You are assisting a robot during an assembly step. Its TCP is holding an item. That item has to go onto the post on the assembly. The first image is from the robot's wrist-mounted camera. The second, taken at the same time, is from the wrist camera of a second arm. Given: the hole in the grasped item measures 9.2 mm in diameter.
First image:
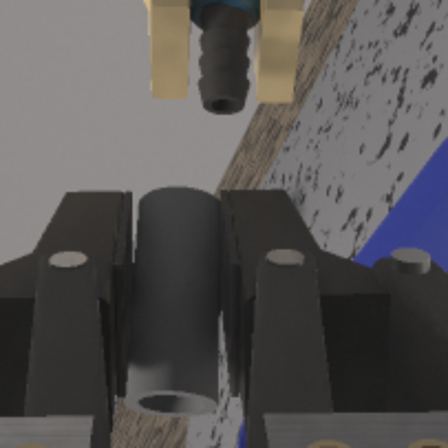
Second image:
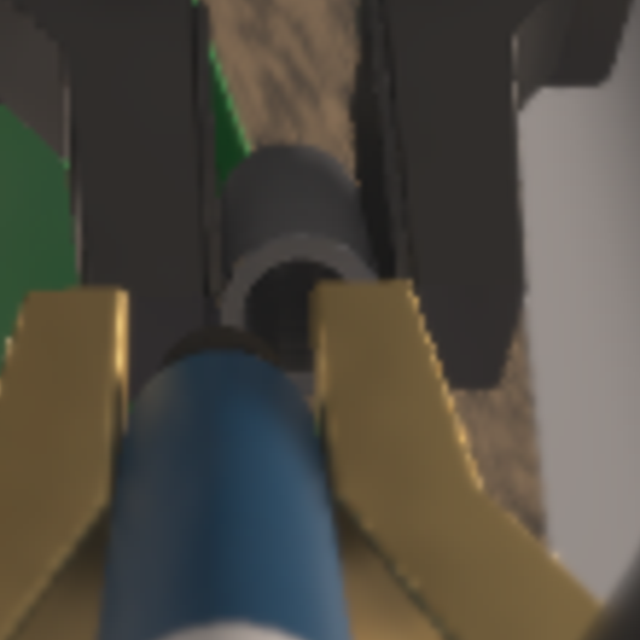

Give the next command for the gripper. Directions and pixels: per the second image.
Tilt the item's rear end 4° farther from the camera, pivoting on its leading end. Shift the item 0.006 m left and 0.001 m closer to the camera. Then push it straight on.
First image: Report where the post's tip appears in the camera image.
[223, 105]
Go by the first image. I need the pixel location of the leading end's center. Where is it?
[180, 204]
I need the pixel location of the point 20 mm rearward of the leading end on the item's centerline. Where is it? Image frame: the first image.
[174, 330]
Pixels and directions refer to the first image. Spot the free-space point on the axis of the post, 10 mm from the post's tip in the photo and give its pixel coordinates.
[222, 161]
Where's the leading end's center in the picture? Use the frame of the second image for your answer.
[300, 316]
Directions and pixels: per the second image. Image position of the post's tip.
[219, 372]
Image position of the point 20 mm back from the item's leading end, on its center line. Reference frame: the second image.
[292, 243]
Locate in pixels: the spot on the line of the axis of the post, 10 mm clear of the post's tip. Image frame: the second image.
[219, 336]
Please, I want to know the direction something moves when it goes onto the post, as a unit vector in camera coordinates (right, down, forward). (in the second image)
[0.06, 0.03, -1.00]
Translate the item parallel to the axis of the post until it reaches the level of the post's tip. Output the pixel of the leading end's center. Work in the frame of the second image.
[310, 376]
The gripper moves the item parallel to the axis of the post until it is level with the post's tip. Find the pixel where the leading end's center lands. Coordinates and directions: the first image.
[184, 105]
